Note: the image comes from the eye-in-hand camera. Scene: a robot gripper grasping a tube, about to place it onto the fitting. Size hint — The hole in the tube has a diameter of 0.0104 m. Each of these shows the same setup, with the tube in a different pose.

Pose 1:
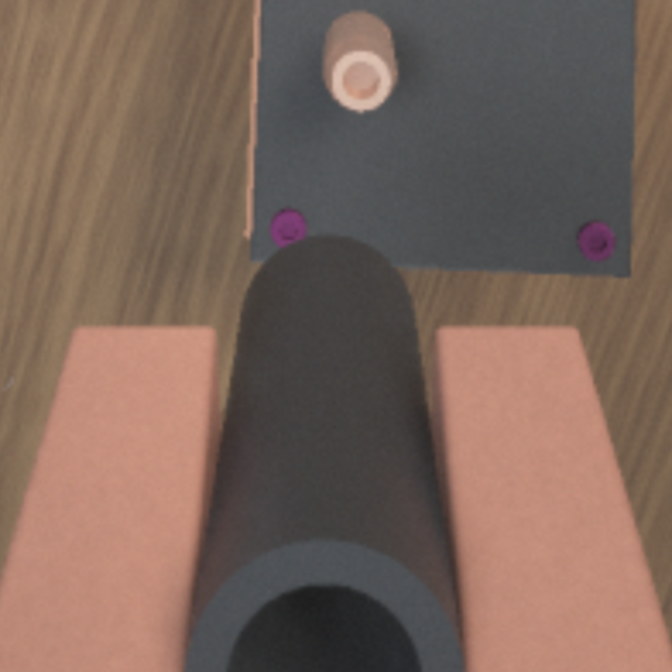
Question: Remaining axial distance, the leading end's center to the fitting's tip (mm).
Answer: Can't tell exactly when looking along the axis: roughly 52 to 73 mm. A look from the side would help.

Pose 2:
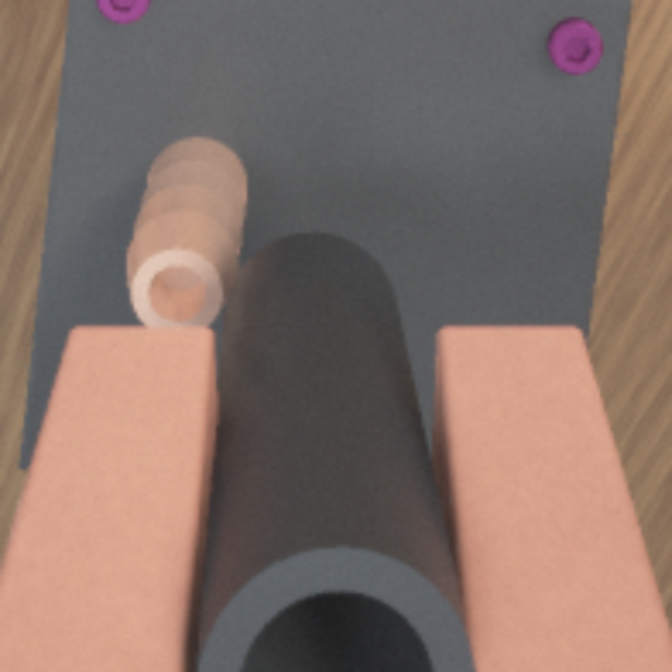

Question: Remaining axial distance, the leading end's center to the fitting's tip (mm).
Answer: 2.5 mm

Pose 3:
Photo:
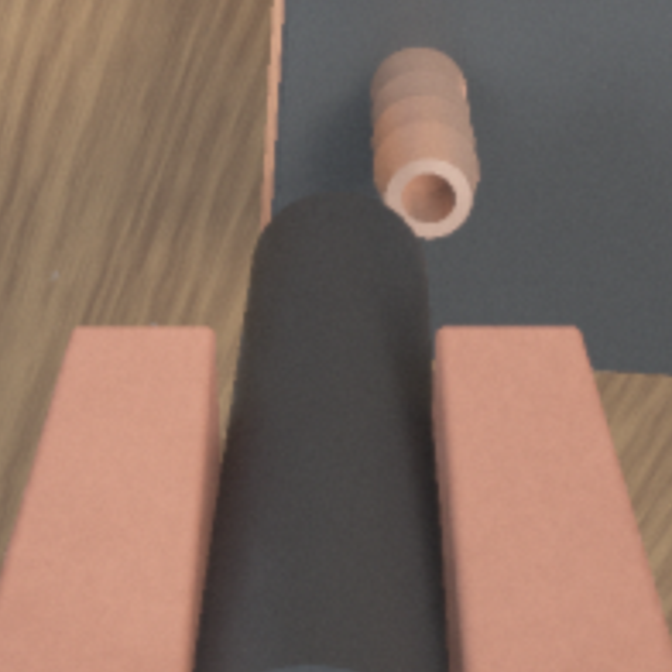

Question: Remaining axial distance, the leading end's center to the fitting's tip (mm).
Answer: 10.3 mm

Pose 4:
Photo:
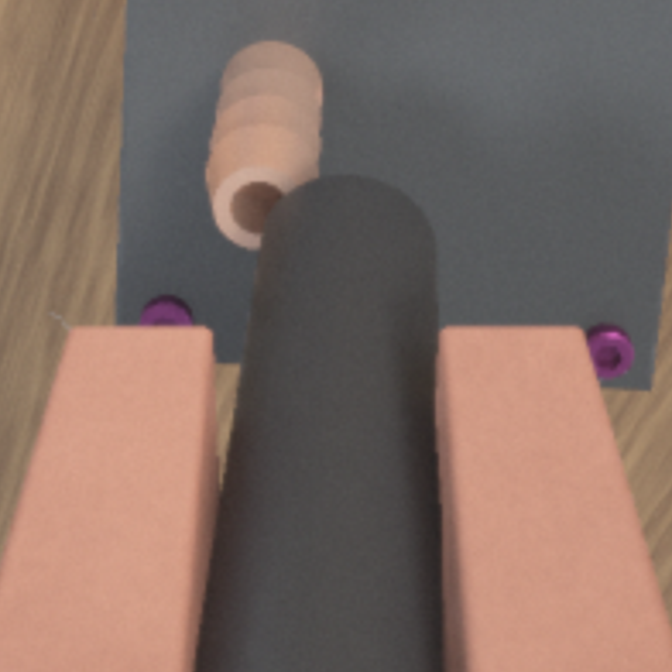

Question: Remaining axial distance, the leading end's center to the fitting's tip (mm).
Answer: 1.6 mm

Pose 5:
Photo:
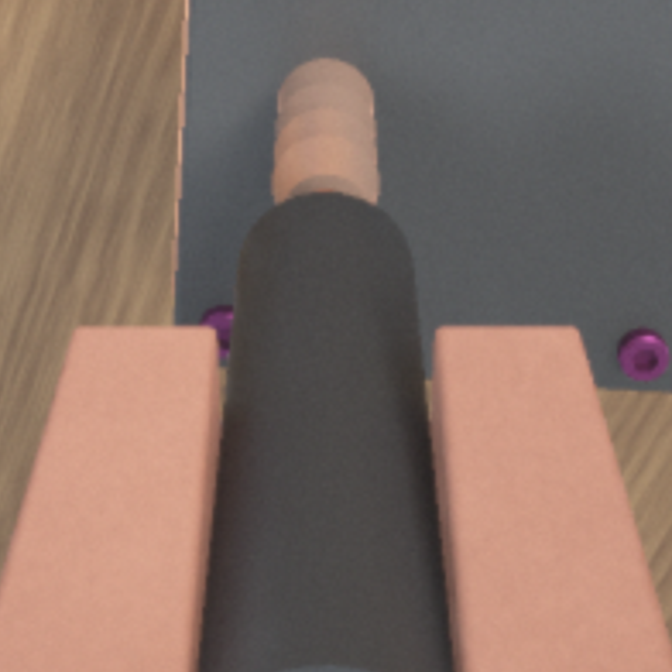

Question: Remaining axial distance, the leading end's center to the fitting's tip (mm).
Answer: 8.0 mm

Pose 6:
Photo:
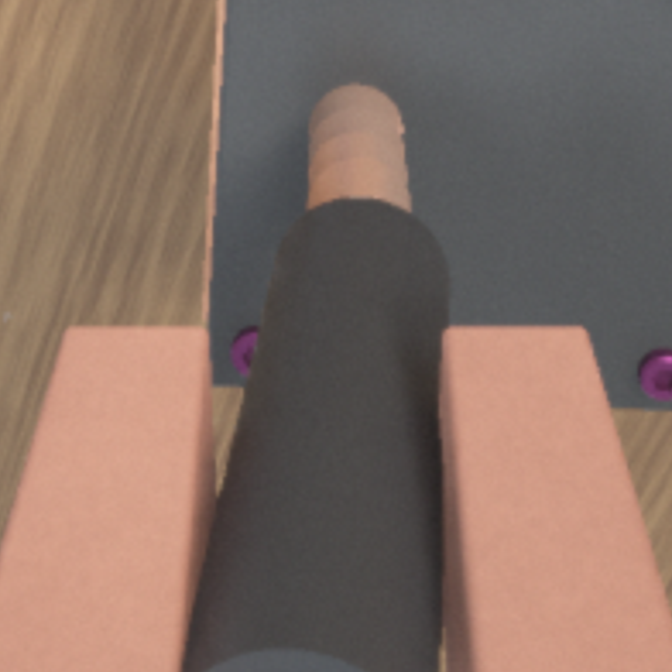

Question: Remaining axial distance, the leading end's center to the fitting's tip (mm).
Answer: 12.4 mm

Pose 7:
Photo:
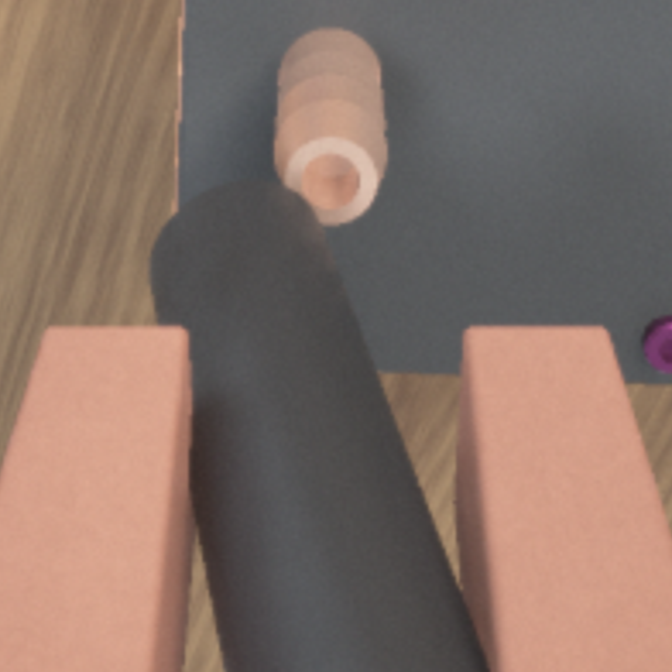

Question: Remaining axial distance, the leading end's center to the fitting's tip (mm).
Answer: 2.2 mm

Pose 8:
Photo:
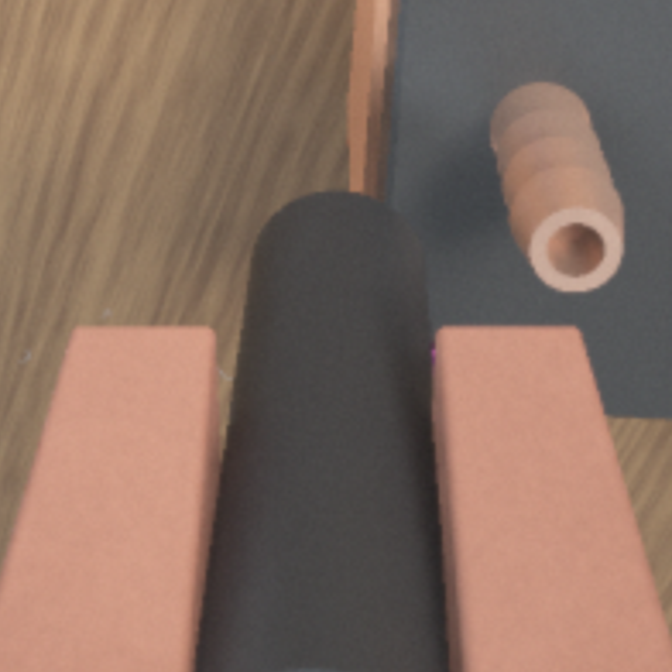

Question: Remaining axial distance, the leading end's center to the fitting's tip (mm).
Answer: 1.3 mm
